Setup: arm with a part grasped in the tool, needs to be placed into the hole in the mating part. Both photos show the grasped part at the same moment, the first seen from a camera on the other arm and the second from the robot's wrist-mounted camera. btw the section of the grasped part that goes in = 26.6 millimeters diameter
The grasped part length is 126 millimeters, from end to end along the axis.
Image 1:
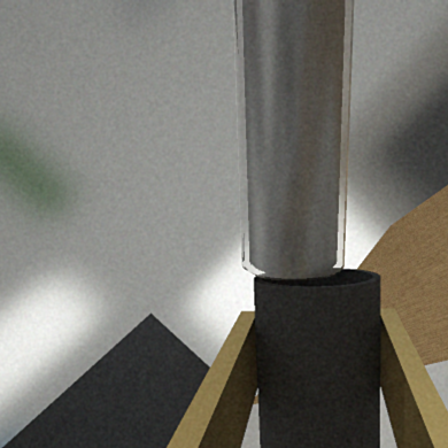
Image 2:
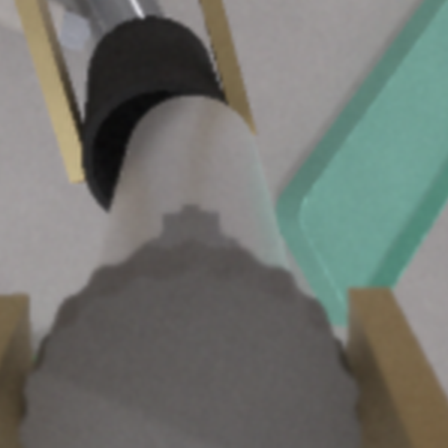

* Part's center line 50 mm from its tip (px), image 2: (191, 225)
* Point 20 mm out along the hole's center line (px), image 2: (165, 192)
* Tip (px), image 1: (293, 267)
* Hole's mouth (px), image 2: (161, 158)
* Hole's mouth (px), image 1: (317, 276)
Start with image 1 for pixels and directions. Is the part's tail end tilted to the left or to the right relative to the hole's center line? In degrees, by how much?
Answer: Right, 2°
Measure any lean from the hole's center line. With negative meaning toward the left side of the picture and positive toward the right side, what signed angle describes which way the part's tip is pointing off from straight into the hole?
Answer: -2°
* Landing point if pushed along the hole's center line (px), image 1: (293, 275)
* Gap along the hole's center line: 2.3 mm
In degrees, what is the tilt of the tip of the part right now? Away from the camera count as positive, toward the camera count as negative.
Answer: +8°
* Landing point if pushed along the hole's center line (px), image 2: (191, 155)
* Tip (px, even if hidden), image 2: (192, 159)
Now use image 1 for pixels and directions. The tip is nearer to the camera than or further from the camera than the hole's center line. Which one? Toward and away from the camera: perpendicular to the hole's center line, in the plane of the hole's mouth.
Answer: Further
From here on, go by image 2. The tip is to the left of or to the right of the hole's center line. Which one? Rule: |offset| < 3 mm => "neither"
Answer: Right
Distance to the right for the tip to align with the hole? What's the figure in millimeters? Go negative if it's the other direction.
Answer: -6.2
